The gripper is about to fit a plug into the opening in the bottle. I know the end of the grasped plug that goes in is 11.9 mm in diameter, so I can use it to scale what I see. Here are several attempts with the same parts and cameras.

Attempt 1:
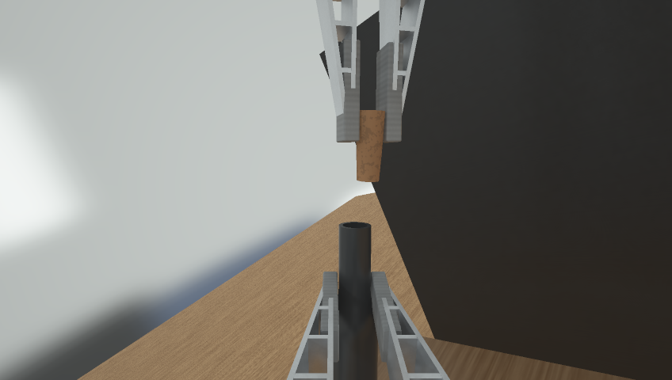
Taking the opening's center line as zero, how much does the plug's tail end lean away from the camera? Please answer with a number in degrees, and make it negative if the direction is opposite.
-4
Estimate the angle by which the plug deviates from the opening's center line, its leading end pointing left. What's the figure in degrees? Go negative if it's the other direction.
2
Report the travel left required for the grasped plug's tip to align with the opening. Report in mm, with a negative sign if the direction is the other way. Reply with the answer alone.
5.9
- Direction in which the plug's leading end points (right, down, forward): [-0.03, 0.99, 0.17]
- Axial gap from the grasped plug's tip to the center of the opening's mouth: 22.6 mm

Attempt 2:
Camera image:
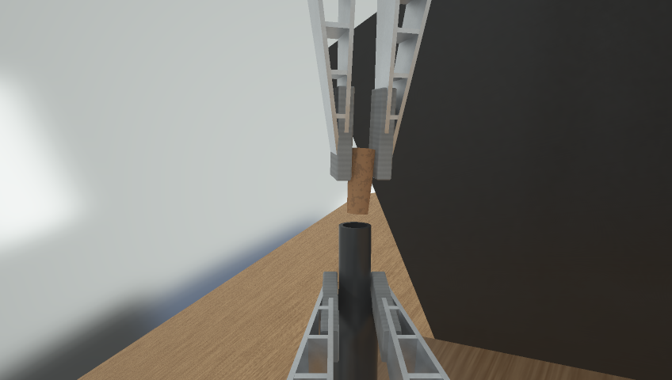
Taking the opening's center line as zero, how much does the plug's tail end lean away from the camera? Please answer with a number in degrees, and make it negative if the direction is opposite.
4
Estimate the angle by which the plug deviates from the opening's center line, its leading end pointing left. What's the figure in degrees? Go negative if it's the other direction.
4
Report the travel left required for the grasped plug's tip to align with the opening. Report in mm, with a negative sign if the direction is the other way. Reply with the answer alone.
1.1
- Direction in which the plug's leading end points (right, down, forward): [-0.08, 1.00, 0.03]
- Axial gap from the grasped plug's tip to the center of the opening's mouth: 5.8 mm

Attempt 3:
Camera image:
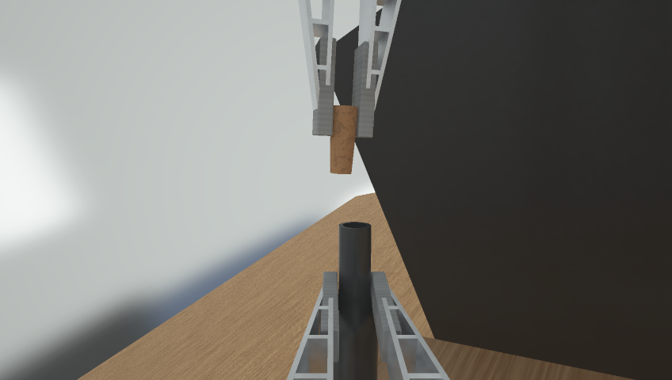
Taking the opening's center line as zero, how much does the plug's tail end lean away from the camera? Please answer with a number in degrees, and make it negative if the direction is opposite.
-2
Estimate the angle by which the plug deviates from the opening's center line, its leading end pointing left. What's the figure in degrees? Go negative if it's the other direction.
3
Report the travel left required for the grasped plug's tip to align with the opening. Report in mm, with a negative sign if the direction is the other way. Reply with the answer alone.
-7.0
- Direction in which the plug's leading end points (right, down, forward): [-0.05, 0.99, 0.14]
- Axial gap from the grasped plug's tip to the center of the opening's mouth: 25.5 mm
